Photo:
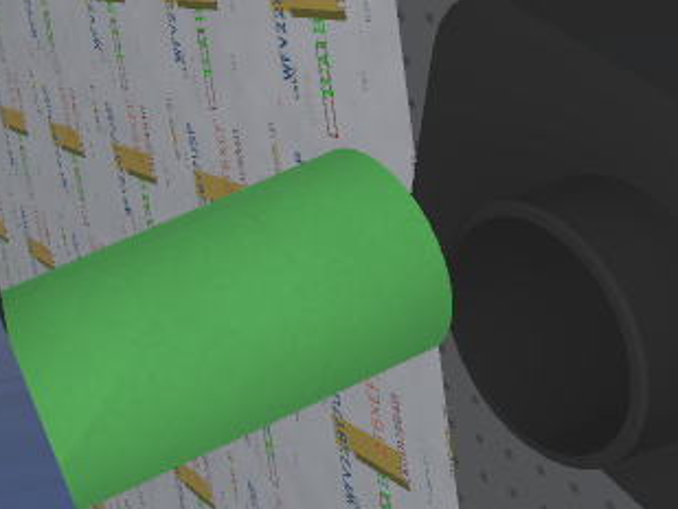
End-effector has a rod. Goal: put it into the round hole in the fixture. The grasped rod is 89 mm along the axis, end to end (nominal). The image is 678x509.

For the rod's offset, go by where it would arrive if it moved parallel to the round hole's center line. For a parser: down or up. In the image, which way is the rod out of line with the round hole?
up
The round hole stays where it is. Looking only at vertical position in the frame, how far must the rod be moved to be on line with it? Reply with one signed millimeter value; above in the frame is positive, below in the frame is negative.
-12.0 mm
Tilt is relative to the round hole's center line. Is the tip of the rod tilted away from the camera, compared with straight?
No
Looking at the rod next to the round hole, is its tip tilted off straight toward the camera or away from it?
Its tip is tilted off toward the camera.
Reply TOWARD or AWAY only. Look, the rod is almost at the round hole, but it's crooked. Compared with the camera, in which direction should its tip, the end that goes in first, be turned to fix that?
AWAY
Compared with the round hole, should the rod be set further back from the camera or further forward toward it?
Further forward
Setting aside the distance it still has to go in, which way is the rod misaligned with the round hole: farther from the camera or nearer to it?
Farther
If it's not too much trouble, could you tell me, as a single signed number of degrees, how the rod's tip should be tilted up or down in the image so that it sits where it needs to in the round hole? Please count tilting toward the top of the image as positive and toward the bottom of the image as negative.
-5°
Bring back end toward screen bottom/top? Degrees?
Toward screen top, 5°
